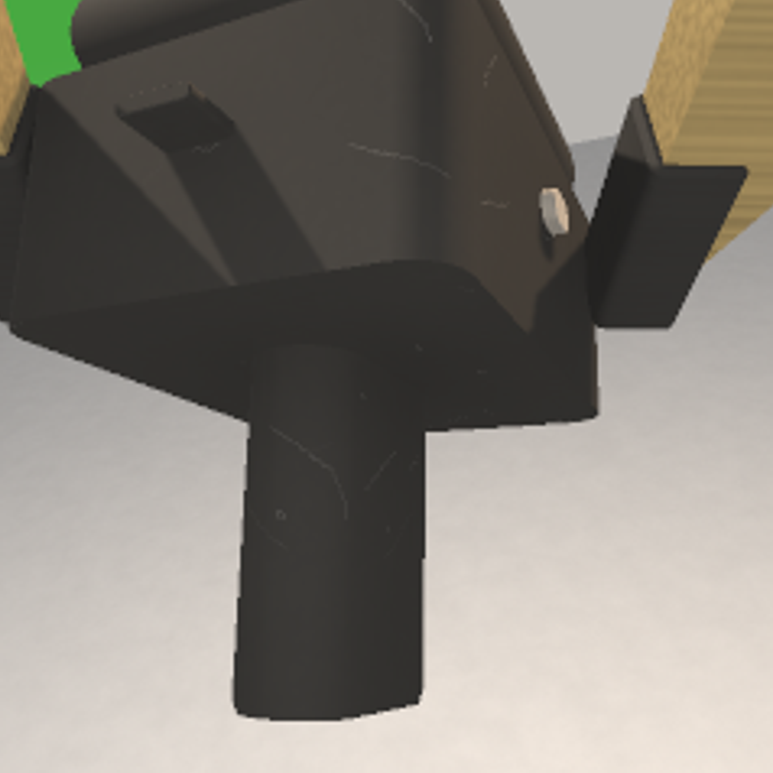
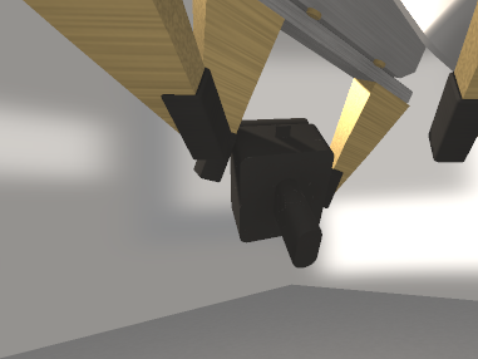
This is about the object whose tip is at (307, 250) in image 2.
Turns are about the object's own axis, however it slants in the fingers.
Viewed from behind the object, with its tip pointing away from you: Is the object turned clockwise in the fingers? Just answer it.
yes
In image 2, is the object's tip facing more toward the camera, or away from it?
toward
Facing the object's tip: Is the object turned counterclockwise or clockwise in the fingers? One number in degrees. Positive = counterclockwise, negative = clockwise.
27
